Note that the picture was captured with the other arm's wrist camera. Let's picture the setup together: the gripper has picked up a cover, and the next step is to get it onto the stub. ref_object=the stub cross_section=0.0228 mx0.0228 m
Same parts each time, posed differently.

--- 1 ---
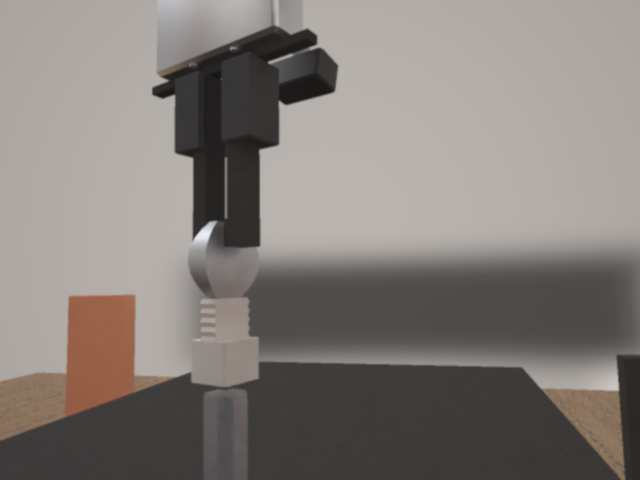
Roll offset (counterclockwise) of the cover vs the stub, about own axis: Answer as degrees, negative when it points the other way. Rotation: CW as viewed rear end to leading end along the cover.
0
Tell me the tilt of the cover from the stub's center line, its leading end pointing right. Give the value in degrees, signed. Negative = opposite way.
0
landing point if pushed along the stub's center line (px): [225, 393]
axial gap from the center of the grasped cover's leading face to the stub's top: 0.0070 m

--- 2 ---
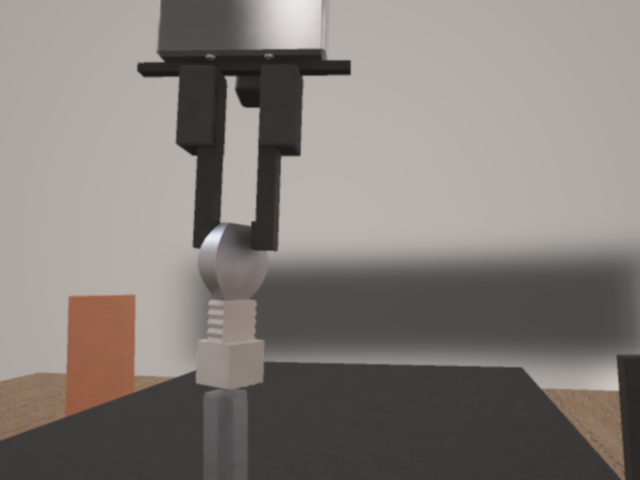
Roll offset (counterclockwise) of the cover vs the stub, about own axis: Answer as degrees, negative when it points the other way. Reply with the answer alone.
0
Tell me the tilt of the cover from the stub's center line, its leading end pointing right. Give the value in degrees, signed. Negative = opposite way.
-3
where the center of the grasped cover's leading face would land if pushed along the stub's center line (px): [229, 393]
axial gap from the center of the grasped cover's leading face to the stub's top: 0.0060 m

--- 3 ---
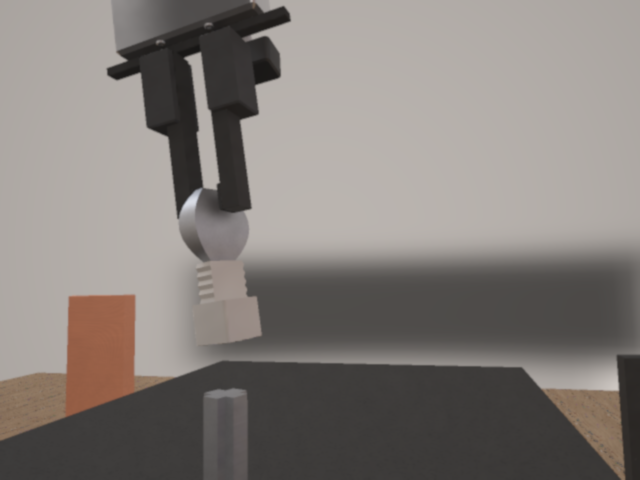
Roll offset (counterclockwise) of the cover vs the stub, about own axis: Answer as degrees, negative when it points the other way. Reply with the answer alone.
0
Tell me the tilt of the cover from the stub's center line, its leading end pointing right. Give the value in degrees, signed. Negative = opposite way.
+7
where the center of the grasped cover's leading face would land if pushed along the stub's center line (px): [229, 391]
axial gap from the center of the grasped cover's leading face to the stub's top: 0.0284 m

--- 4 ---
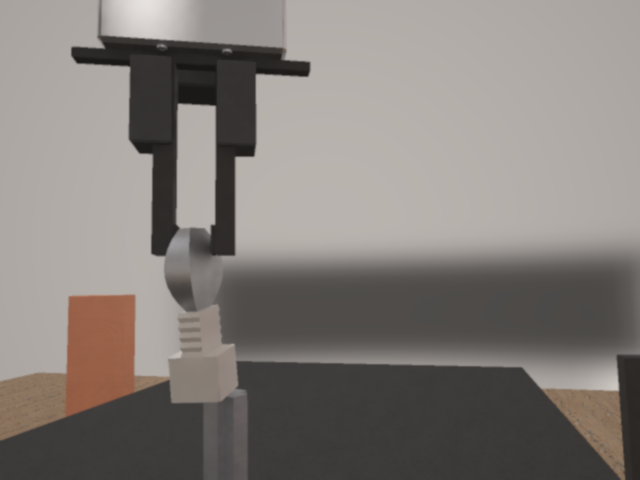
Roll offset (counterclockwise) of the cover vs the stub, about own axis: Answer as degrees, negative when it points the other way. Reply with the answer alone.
+24
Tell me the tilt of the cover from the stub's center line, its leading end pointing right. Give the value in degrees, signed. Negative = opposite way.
+5
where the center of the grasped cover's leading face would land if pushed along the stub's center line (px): [206, 398]
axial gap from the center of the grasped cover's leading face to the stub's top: 0.0025 m

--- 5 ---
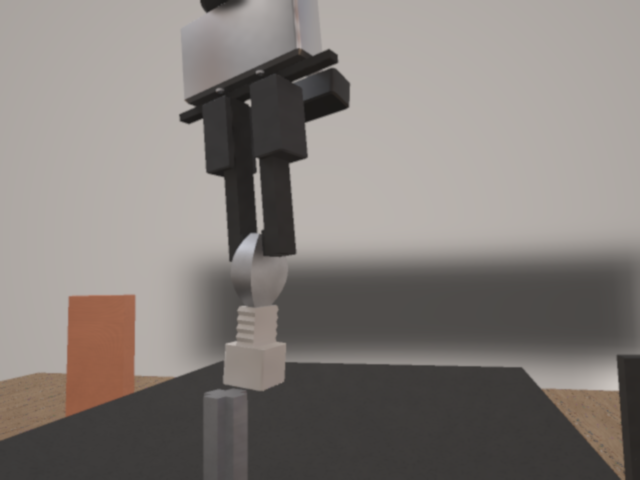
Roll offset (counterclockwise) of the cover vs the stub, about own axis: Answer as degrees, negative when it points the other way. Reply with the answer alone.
+10
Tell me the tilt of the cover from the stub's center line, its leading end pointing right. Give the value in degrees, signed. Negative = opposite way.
-4
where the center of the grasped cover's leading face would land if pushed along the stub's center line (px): [254, 385]
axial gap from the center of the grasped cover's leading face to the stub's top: 0.0018 m

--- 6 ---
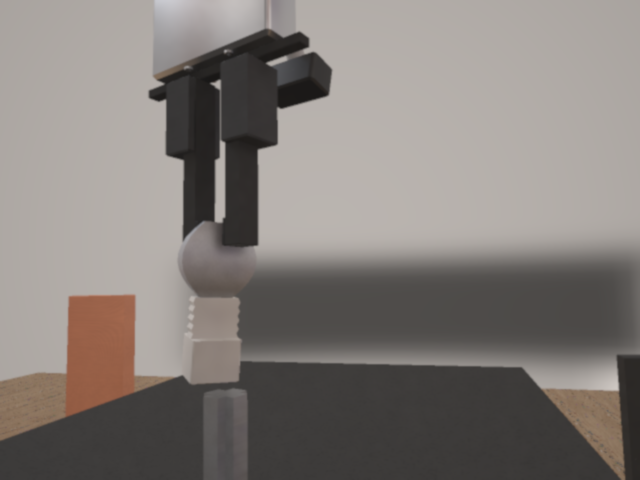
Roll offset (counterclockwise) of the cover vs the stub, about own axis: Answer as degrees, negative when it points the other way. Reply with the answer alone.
-29
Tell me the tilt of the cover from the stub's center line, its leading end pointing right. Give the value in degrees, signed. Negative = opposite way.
-4
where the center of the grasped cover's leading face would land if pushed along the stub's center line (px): [209, 391]
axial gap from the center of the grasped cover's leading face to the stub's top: 0.0079 m

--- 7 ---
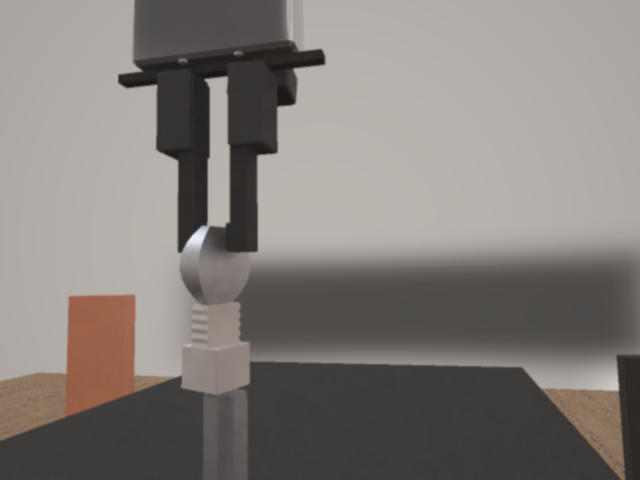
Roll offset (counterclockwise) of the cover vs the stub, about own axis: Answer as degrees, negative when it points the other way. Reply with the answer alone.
+4
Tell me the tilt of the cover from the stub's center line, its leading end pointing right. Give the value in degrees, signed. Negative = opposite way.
-1
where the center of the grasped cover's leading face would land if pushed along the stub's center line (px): [216, 393]
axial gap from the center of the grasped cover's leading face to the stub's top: 0.0043 m

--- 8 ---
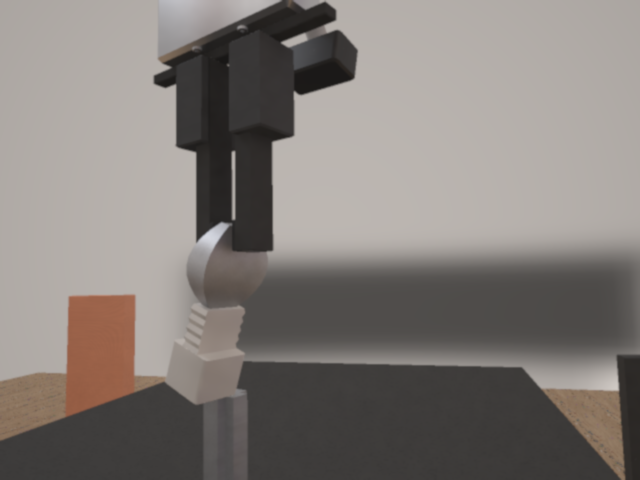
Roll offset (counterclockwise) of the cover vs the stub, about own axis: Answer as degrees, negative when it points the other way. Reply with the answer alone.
-2
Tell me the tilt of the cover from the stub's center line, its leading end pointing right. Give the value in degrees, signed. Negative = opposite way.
-13
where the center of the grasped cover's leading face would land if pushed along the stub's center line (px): [200, 400]
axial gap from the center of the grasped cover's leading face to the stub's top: 0.0064 m
